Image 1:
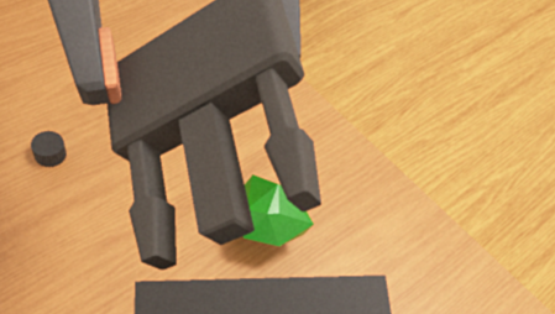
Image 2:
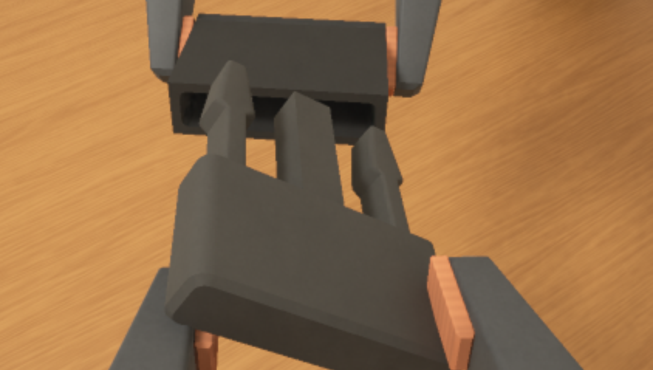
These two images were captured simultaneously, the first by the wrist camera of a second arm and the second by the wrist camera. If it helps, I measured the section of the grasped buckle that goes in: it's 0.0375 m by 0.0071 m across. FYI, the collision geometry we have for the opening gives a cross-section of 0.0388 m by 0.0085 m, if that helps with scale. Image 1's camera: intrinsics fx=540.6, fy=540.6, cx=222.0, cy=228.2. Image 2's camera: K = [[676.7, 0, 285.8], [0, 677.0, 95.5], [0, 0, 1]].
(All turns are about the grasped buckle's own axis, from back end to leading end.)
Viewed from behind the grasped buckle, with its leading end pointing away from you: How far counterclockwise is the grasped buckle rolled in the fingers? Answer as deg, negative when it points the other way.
-31
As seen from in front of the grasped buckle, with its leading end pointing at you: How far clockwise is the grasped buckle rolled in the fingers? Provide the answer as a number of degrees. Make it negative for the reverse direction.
-31
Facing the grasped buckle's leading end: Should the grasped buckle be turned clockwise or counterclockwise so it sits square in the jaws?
Clockwise
